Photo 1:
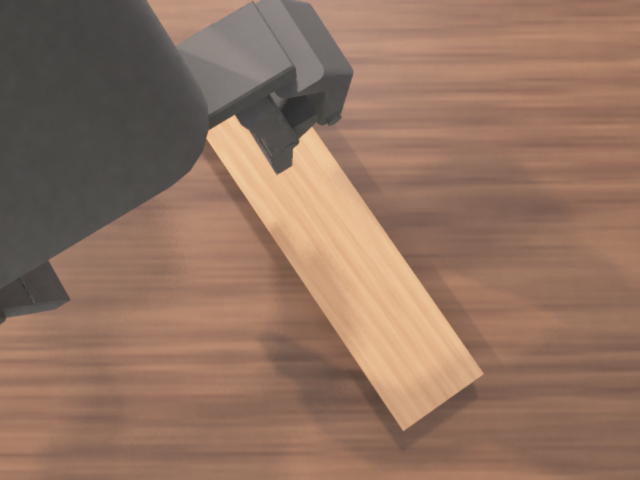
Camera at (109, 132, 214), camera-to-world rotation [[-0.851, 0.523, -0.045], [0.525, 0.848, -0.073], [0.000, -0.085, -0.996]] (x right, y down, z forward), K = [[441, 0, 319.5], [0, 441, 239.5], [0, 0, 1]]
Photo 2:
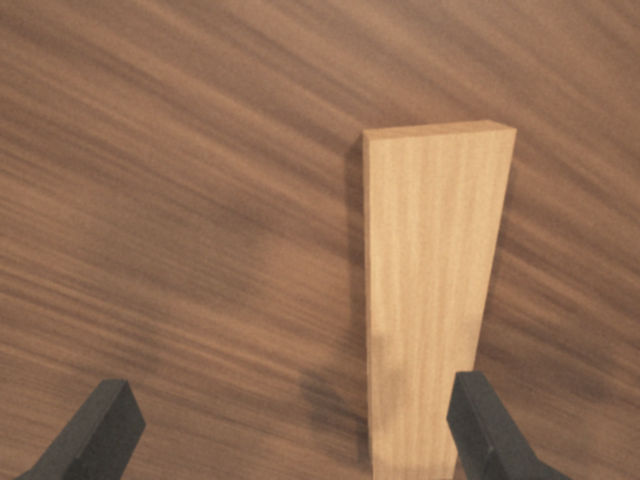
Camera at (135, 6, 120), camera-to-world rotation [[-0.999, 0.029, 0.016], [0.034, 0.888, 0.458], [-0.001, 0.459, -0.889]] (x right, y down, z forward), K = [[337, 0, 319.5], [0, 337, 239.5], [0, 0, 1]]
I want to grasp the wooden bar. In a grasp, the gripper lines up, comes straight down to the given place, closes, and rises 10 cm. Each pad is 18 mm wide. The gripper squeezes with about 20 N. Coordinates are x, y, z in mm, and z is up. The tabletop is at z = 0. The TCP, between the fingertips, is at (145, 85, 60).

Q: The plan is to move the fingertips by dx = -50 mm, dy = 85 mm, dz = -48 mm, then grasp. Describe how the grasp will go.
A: It's held firmly, and lifts cleanly.

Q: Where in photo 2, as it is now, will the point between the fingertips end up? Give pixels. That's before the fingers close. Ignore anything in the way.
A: (409, 426)

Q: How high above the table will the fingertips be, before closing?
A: 12 mm
